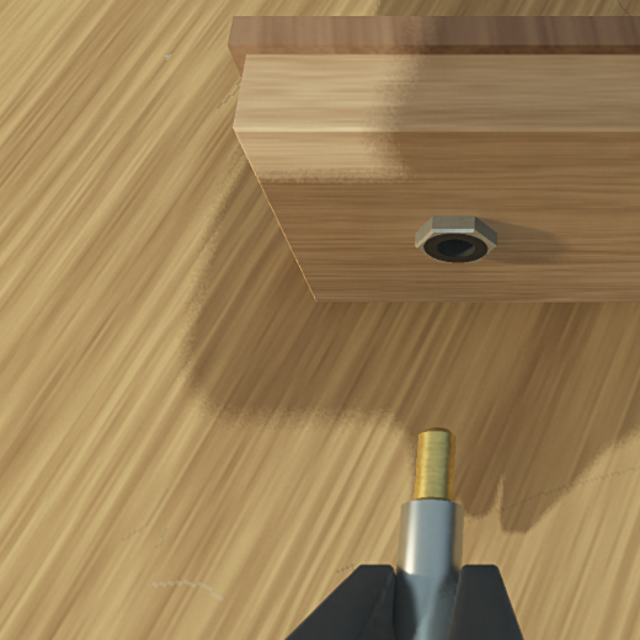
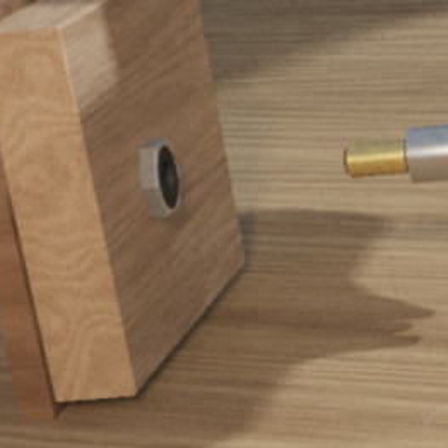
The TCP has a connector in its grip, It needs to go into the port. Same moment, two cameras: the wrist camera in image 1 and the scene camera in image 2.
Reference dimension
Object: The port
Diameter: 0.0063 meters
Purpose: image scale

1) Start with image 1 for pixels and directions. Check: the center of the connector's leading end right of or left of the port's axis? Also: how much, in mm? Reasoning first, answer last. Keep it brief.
Tip at (437, 431), port at (455, 248)
Gap along the axis ≈ 30.4 mm
Pushed straight in, it lands at (447, 247)
Its miss has a component of 8.3 px left
Scale that way ≈ 6.16 px/mm
Offset = 8.3 / 6.16 = 1.3 mm
Answer: 1.3 mm left
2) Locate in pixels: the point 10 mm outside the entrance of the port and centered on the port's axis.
(453, 304)
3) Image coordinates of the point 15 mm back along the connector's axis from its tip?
(431, 536)
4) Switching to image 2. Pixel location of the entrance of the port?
(168, 177)
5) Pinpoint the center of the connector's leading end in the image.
(346, 161)
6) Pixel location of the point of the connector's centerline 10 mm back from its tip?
(406, 156)
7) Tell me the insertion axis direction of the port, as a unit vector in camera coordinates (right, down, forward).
[-0.99, 0.07, 0.09]
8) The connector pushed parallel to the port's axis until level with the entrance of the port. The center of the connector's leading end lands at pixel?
(165, 177)
